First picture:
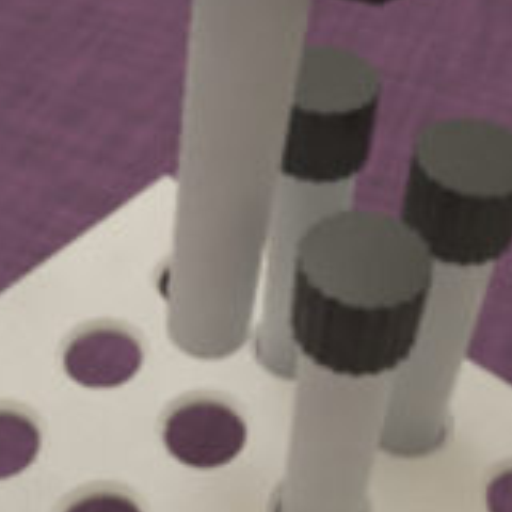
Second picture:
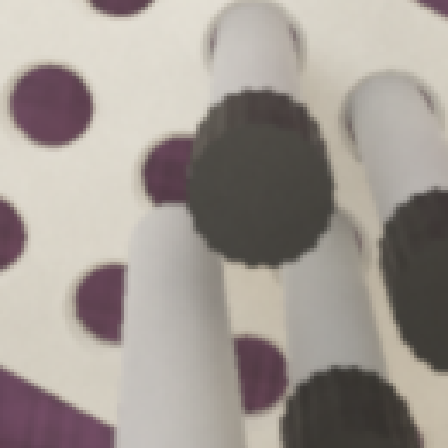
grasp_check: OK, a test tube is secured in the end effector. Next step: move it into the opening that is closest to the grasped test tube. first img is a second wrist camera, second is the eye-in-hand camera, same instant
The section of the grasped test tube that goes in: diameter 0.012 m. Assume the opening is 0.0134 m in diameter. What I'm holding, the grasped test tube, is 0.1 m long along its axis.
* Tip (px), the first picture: [207, 330]
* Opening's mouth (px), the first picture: [205, 428]
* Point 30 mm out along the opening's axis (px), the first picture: [206, 304]
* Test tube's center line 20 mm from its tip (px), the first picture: [220, 230]
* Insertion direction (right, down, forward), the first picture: [-0.04, 0.67, 0.74]
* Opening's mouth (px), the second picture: [183, 181]
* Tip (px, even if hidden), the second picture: [174, 246]
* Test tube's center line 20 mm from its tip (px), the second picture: [176, 323]
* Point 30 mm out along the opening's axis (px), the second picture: [170, 274]
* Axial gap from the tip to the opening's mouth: 24 mm
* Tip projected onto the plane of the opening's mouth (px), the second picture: [184, 177]
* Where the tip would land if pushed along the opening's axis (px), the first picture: [206, 425]
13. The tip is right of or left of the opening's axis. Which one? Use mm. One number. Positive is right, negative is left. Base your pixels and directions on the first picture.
0
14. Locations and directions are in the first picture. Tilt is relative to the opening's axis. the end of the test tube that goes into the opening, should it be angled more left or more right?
right
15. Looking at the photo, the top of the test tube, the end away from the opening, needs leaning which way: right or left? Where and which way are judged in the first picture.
left
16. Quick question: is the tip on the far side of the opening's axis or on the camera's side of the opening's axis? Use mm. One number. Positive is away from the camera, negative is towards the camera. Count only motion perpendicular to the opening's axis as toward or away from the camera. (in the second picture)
-1
